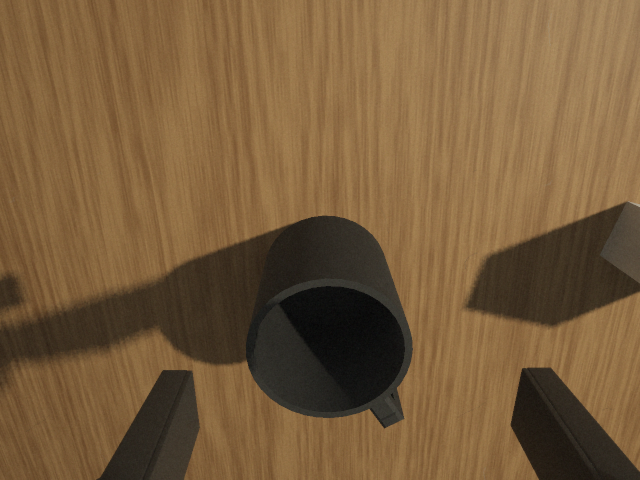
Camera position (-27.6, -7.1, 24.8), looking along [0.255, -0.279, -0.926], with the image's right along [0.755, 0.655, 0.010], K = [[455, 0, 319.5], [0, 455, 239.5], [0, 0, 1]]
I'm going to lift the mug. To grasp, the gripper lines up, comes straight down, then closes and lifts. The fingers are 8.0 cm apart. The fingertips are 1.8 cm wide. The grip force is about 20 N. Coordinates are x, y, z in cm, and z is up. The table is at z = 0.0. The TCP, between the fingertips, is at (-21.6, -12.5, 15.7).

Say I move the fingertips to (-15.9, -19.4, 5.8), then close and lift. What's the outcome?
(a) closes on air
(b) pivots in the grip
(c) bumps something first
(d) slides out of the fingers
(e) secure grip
e

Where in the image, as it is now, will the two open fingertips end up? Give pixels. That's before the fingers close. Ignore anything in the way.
(254, 402) and (406, 400)
